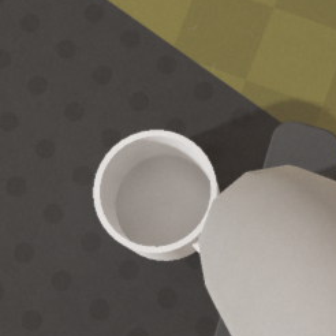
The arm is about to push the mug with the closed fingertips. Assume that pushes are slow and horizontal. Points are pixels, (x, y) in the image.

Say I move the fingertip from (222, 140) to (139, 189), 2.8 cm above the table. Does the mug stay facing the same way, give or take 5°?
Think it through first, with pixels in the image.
In the image, it goes mostly left.
The center of mass is at (168, 206).
The push's line passes above the center of mass.
Pushing left, above the center of mass, turns it counterclockwise.
Answer: No
